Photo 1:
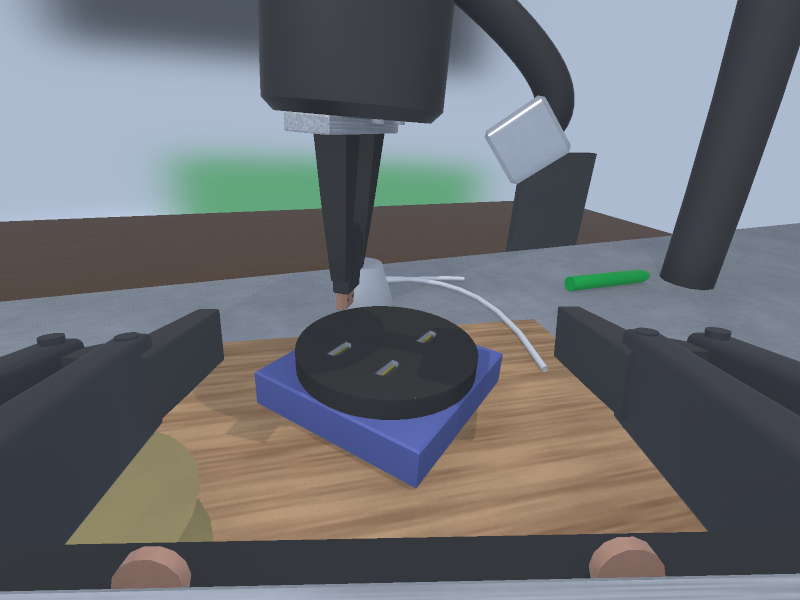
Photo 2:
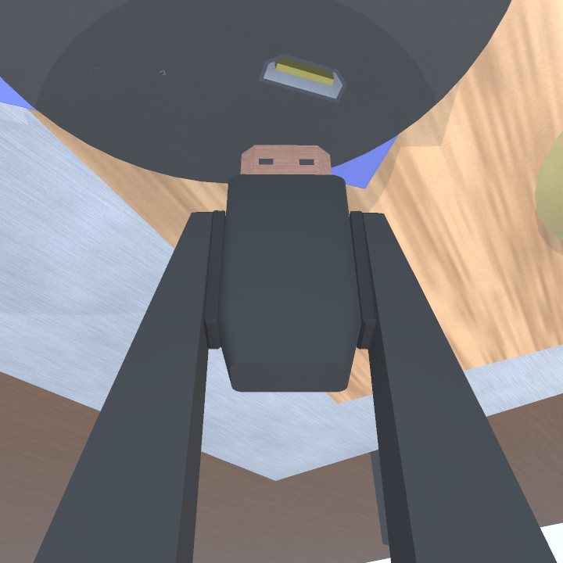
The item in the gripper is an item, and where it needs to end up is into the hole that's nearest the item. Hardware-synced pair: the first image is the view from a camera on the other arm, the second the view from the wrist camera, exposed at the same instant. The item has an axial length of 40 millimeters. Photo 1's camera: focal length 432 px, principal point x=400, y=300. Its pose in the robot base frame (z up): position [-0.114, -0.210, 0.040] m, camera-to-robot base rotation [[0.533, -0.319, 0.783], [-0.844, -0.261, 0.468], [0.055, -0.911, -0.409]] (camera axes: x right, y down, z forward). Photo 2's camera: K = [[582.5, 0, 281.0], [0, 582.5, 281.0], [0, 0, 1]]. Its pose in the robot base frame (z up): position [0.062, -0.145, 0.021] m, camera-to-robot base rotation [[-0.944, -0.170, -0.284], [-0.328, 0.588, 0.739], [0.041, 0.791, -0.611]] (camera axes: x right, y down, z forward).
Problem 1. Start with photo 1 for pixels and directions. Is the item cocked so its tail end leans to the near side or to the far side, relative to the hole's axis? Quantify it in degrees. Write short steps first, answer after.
Tip at x=345, y=305
10 mm back along its center line: x=346, y=286
If it were straight, that would be at x=345, y=286
The difference has a component of 0.2 px to the far side
At about 0.79 px/mm, that's 0.2 / 0.79 = 0.3 mm
Its tail end leans asin(0.3 / 10) = 2° that way, so its tip points to the near side
Answer: Far side, 2°
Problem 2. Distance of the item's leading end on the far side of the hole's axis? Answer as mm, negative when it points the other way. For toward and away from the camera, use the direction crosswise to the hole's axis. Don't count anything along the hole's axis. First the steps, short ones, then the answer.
Photo 1: tip at x=345, y=305, hole at x=341, y=349
Photo 2: tip at x=285, y=155, hole at x=305, y=77
Let g be the gap along the axis, d the offset away from photo 1's camera, and s the offset to the right in photo 1
s ≈ 2.4 mm
In photo 1 it looks 21.6 mm out along the axis: 0.86 g + 0.51 d = 21.6
In photo 2 it looks -4.5 mm across the axis (right is positive): -0.98 d - 0.21 s = -4.5
Solving: g = 22.7 mm, d = 4.1 mm
Answer: 4.1
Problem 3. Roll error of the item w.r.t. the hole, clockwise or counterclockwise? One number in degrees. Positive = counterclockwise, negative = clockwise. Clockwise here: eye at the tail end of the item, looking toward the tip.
18
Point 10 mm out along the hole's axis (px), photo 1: x=341, y=331
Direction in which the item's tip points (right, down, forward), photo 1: [-0.08, 0.92, 0.38]
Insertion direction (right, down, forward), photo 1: [-0.05, 0.91, 0.41]
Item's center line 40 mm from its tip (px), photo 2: x=290, y=376
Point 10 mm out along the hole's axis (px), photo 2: x=309, y=110
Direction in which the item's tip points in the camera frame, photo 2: [-0.01, -0.78, 0.63]
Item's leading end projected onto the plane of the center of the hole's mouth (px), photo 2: x=280, y=73
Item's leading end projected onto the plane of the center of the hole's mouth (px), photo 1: x=345, y=345
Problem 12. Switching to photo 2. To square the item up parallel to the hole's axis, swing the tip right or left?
Left
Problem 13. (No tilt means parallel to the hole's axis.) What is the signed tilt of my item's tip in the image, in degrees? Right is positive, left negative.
2°
